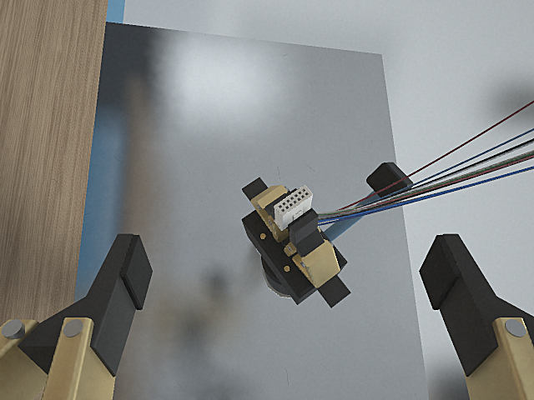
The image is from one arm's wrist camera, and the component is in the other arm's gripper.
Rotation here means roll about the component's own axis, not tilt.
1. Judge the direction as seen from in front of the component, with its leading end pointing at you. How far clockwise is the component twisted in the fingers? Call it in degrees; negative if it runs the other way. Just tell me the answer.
0
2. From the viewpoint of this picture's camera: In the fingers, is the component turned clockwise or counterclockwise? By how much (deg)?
0 degrees
